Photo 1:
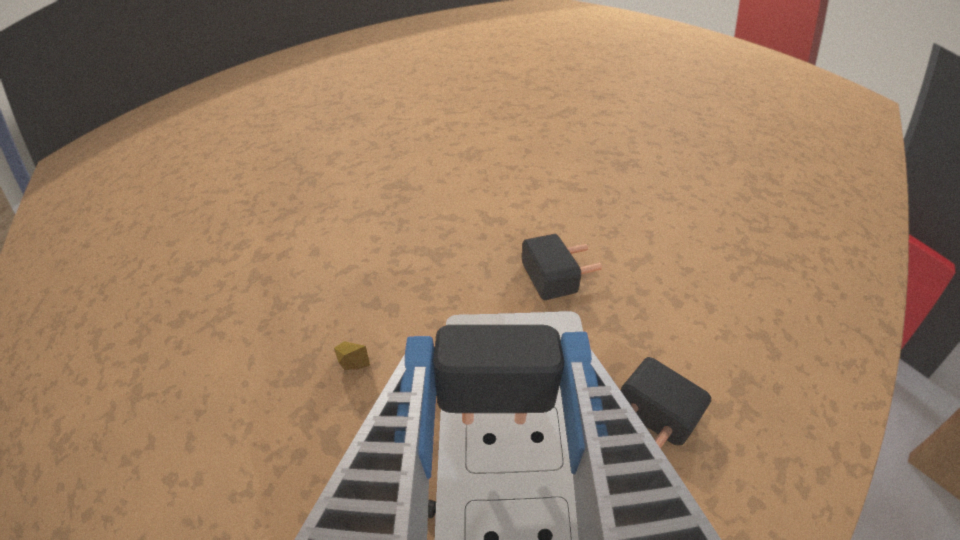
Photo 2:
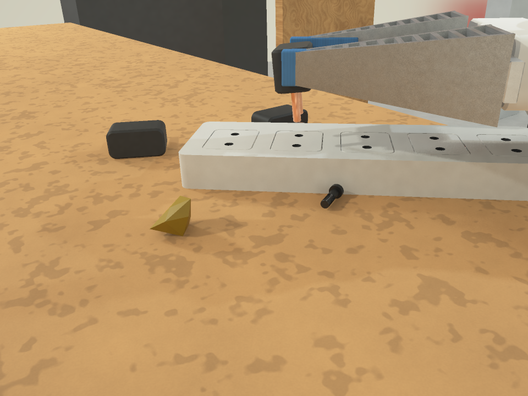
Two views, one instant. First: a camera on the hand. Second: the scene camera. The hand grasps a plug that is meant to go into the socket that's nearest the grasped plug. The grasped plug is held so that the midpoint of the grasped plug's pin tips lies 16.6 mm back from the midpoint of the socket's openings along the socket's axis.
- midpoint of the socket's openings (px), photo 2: [297, 140]
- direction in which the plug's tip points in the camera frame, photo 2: [0.11, 0.92, 0.38]
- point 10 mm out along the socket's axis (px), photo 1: [514, 426]
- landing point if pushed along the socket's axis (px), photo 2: [298, 144]
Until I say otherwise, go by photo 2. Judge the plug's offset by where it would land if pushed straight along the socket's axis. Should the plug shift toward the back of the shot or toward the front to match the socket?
Toward the back
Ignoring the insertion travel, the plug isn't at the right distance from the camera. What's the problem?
It's too close to the camera.
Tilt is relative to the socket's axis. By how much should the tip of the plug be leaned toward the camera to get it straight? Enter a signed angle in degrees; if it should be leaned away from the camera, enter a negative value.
-3°
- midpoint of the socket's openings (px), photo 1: [513, 438]
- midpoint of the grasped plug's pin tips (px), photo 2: [298, 117]
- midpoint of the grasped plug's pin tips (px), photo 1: [494, 420]
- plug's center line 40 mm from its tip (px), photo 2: [292, 46]
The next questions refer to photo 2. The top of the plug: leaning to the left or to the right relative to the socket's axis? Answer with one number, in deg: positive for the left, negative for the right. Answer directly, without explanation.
5
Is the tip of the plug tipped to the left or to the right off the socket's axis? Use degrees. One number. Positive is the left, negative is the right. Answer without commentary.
-5
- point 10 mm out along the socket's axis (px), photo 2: [297, 124]
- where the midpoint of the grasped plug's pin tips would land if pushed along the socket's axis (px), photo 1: [494, 440]
